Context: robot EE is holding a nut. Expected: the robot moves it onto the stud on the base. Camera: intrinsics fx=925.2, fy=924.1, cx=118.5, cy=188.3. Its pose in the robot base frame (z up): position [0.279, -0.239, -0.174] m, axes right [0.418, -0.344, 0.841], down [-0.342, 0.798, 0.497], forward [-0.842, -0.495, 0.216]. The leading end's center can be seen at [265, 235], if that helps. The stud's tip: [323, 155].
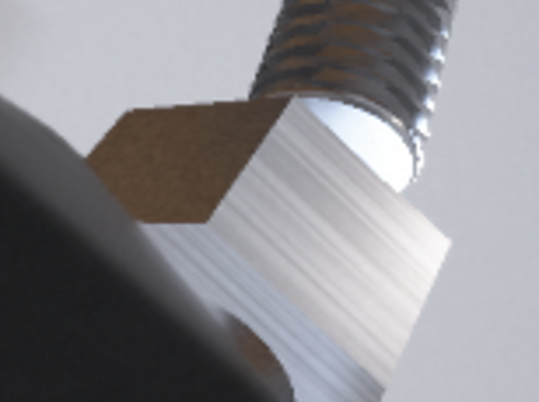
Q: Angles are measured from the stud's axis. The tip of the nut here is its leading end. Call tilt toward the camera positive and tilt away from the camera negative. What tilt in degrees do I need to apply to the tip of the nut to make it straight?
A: +11°
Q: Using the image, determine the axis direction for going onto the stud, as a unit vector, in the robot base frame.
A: [0.00, -1.00, 0.00]
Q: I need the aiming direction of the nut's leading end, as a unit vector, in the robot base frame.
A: [-0.08, -0.97, 0.24]
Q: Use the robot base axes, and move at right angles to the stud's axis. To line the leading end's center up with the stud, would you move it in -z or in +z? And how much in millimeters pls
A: +z, 4.1 mm
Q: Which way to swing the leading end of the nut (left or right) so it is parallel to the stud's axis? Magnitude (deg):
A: Left, 10 degrees
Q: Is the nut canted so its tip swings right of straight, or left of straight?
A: Right
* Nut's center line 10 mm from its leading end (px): [229, 293]
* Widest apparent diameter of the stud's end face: 174 px
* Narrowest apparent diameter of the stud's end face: 100 px
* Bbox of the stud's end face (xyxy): [241, 97, 411, 205]
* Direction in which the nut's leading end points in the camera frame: [0.50, -0.62, 0.60]
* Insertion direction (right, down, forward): [0.34, -0.80, 0.50]
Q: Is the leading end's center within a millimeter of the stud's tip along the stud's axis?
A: No
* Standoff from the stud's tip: 14.7 mm
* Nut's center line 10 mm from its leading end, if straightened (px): [241, 307]
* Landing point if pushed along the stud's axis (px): [296, 139]
